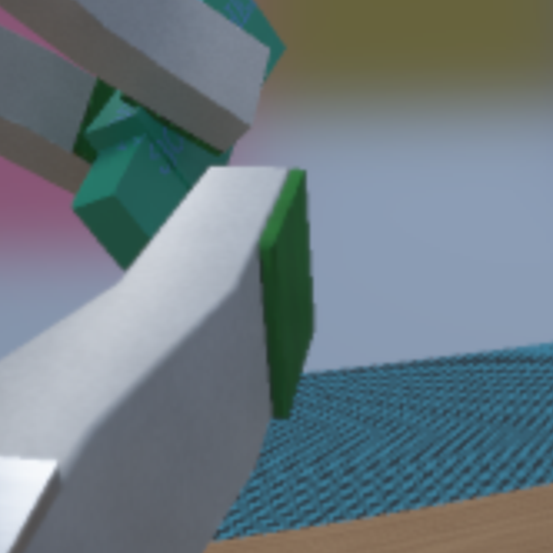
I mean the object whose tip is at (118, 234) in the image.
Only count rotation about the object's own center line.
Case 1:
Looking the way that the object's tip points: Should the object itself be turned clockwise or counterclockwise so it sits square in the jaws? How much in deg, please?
Clockwise, 20 deg
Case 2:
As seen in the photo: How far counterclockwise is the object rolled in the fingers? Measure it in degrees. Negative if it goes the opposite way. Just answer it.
-20
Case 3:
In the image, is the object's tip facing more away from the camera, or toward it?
Toward
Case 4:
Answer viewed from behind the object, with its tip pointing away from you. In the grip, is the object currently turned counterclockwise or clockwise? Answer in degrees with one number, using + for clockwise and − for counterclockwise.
-20
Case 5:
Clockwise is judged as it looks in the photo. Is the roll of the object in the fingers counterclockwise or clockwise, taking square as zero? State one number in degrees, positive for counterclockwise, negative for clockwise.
-20
